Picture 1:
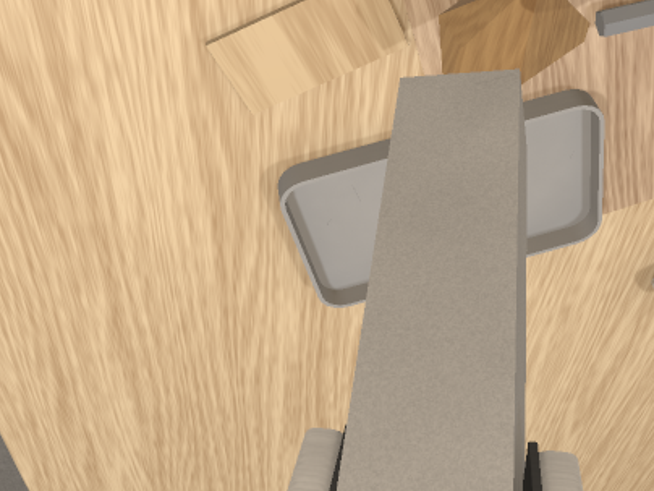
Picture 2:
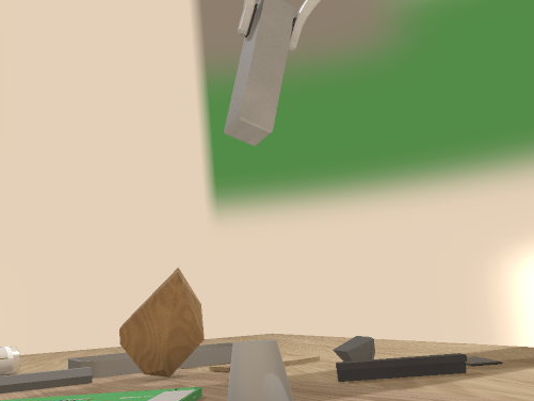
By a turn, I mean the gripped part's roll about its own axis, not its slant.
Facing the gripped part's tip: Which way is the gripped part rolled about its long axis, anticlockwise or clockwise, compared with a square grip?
Clockwise

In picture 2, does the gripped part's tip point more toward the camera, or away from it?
Toward

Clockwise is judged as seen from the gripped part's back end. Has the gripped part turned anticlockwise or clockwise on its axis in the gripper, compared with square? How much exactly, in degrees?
Anticlockwise, 10°
